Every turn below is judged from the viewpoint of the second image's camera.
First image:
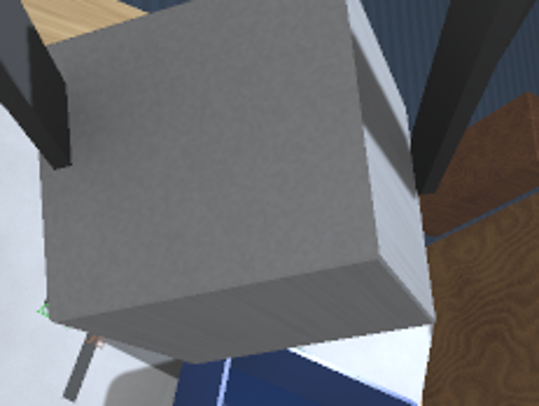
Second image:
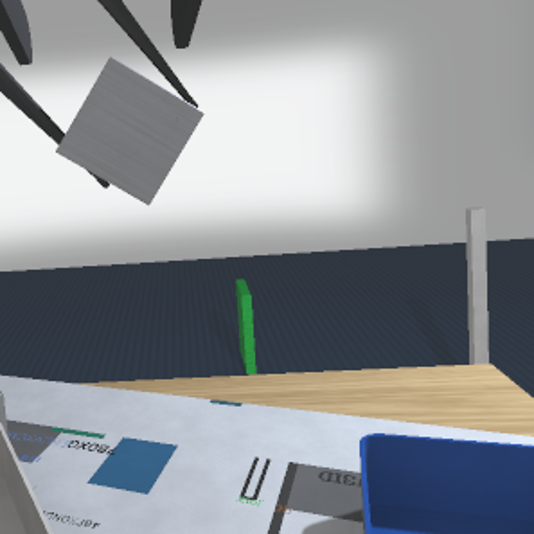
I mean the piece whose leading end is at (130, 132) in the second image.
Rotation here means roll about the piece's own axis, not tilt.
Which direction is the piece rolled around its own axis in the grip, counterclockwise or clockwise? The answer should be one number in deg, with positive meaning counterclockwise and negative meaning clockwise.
18
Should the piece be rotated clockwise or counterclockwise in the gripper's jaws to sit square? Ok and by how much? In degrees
18° clockwise
